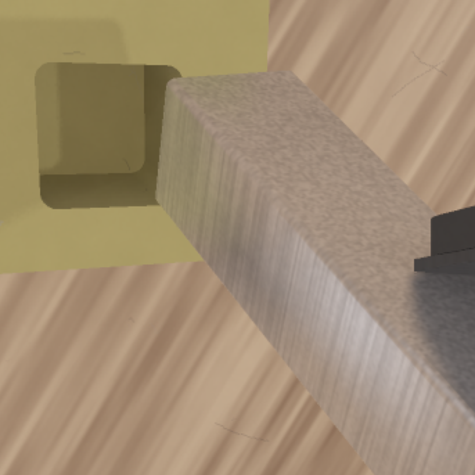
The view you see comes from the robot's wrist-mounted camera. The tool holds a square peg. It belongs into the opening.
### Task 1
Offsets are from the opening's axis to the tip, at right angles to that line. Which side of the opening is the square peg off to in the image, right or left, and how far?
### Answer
Right, 11 mm
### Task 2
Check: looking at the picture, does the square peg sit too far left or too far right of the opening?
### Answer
Too far right
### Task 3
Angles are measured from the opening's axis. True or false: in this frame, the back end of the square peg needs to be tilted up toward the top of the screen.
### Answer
True
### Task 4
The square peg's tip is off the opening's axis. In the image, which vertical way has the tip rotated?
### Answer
Up
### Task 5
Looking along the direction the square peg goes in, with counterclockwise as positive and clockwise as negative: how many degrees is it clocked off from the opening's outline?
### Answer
2.0°
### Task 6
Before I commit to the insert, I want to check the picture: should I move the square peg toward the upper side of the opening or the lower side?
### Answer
Move it toward the lower side in the picture.
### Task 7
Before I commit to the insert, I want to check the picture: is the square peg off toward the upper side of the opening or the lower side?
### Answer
It's off toward the upper side in the picture.
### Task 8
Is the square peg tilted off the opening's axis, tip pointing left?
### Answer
yes
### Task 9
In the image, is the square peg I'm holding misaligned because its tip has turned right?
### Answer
No
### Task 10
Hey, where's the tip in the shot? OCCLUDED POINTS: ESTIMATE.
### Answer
x=222, y=134
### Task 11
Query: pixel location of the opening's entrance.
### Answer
x=112, y=137
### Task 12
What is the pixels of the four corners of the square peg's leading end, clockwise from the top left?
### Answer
x=169, y=80, x=287, y=72, x=269, y=181, x=157, y=196
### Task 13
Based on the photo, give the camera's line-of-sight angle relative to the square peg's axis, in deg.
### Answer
41.8 deg
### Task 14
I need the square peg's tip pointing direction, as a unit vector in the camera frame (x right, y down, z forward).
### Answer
[-0.58, -0.64, 0.50]
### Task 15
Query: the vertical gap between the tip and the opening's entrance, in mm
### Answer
24 mm
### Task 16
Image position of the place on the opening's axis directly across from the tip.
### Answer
x=156, y=174
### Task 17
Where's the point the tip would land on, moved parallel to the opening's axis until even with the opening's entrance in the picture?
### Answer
x=172, y=101
